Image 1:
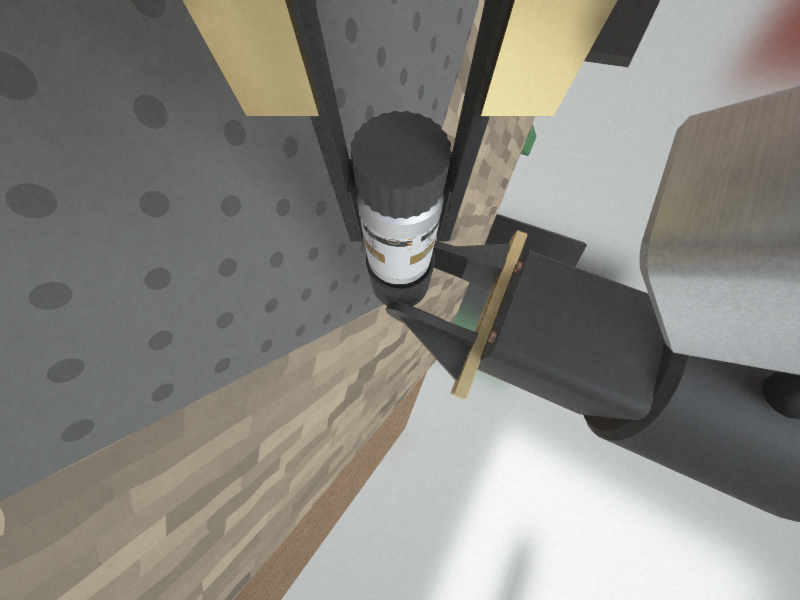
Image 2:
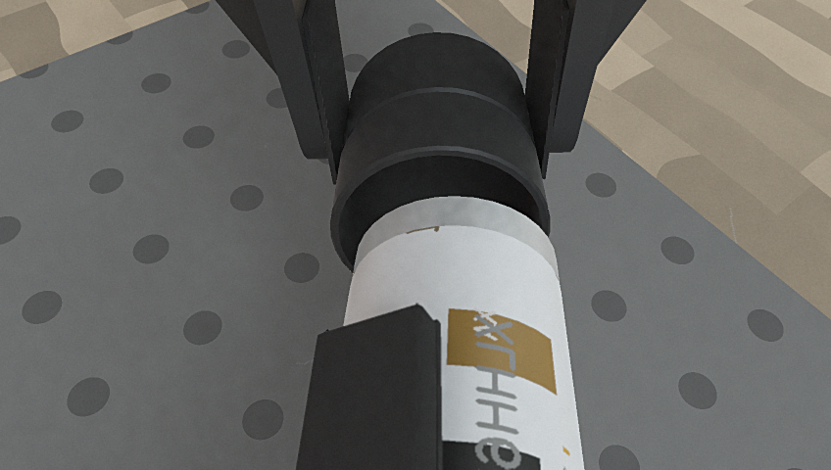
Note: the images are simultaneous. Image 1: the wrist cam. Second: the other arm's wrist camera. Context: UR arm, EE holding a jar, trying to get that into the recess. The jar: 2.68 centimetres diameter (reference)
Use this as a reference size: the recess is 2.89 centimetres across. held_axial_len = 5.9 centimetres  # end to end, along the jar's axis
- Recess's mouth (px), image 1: [400, 258]
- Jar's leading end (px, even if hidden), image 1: [399, 257]
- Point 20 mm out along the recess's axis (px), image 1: [400, 236]
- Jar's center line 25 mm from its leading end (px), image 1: [399, 224]
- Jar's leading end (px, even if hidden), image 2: [455, 259]
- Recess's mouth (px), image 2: [439, 236]
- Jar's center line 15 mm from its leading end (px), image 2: [453, 352]
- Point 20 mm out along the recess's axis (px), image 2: [442, 353]
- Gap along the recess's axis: 5.0 mm
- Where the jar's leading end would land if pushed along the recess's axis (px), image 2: [454, 234]
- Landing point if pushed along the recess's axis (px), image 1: [399, 262]

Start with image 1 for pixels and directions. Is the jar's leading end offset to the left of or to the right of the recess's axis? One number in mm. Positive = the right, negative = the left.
-0.5

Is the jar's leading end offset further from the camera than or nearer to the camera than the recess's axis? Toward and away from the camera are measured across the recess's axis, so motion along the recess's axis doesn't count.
Nearer

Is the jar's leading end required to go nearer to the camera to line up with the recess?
No

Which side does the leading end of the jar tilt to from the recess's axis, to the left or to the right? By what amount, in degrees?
Left, 1 degree

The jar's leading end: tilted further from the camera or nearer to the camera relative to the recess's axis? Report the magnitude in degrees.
Nearer, 3 degrees

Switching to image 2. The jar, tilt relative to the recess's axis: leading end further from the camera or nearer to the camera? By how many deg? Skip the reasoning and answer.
Nearer, 1 degree

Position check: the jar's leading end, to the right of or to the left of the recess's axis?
Right
